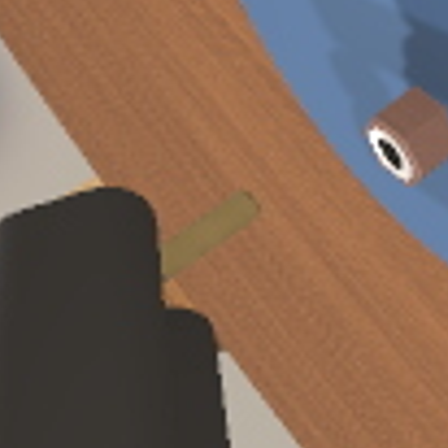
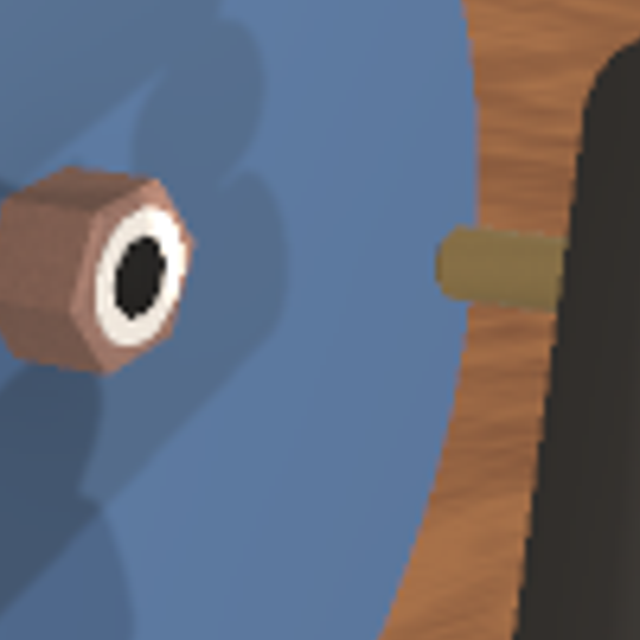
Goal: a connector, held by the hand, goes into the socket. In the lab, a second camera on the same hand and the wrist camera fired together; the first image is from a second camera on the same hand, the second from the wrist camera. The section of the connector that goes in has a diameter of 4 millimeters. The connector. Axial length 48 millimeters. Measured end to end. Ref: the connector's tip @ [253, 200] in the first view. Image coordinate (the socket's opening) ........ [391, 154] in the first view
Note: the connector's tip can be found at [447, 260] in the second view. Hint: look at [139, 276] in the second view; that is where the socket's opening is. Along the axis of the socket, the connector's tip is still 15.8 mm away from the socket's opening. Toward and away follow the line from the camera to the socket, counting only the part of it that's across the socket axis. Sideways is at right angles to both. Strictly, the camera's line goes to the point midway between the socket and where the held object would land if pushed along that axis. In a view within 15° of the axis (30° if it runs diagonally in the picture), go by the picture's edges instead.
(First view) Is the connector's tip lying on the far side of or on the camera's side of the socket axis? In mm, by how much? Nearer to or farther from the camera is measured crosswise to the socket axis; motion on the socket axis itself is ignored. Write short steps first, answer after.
The first view: tip at [253, 200], socket at [391, 154]
The second view: tip at [447, 260], socket at [139, 276]
Let g be the gap along the axis, d the offset away from the first view's camera, and s the offset downward in the first view
s ≈ -5.4 mm
In the first view it looks 16.3 mm out along the axis: 0.94 g + 0.34 d + 0.01 s = 16.3
In the second view it looks -3.4 mm across the axis (down is positive): -0.99 d - 0.16 s = -3.4
Solving: g = 15.8 mm, d = 4.3 mm
Answer: Far side, 4.3 mm
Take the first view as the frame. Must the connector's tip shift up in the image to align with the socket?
No
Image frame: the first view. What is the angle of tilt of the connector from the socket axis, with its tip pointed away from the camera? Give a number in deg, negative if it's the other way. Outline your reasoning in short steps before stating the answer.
If it were straight, the connector would be seen about 78° from end-on
It's seen about 78° from end-on
Its back end leans 78 - 78 = 0°
Answer: 0
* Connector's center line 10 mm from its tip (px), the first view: [184, 248]
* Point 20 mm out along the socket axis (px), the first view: [256, 253]
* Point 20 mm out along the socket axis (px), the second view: [446, 325]
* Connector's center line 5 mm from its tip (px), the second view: [525, 270]
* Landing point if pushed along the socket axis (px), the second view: [214, 226]
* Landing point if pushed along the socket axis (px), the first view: [355, 126]
